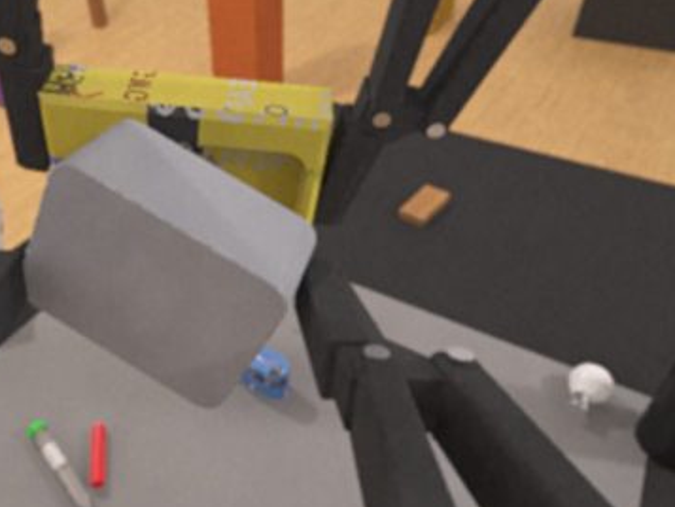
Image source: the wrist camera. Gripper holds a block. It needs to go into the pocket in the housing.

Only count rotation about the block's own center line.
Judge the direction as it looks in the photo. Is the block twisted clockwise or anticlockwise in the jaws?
Clockwise
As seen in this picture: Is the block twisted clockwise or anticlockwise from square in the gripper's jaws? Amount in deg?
Clockwise, 22°
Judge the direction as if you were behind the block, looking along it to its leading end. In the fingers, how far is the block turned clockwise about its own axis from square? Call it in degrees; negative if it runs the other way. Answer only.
22
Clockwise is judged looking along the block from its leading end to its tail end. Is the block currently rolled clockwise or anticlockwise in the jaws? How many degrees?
Anticlockwise, 22°
